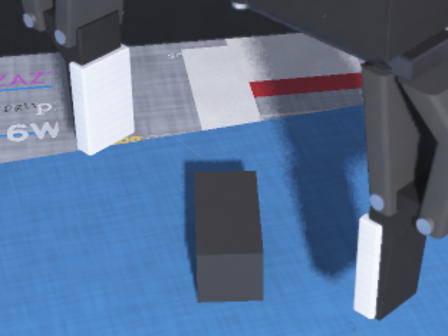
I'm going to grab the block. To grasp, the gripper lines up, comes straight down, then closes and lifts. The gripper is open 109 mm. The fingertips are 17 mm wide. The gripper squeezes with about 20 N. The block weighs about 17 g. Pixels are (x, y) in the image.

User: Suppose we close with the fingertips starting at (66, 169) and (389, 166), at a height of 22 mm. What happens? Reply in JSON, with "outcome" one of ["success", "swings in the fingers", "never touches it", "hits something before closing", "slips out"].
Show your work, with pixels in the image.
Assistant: Way in: clear.
Between the pads: nothing. They close 2 mm short of it.
Answer: {"outcome": "never touches it"}
